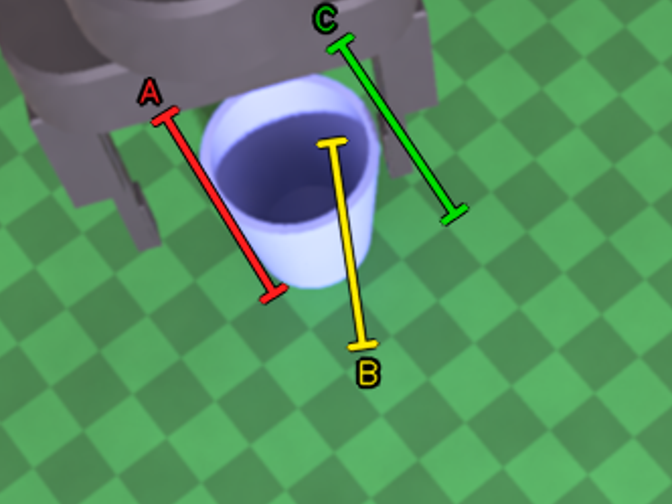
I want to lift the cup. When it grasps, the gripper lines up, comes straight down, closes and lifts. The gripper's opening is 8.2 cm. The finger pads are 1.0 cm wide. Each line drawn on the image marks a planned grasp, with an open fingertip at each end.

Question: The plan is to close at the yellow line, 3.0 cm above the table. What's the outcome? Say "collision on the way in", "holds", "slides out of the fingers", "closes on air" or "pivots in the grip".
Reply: collision on the way in
